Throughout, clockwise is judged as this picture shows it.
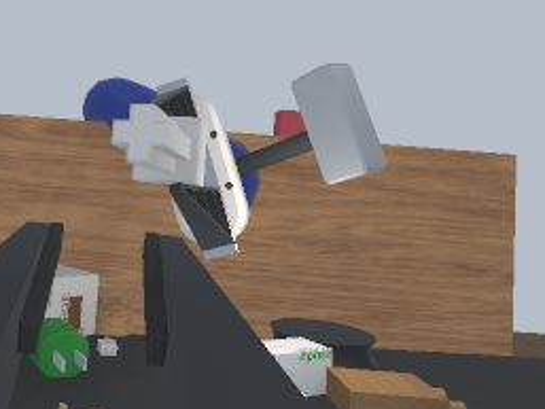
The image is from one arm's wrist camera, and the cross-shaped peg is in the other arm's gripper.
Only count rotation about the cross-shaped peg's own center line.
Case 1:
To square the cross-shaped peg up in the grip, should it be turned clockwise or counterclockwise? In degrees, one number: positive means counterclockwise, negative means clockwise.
20
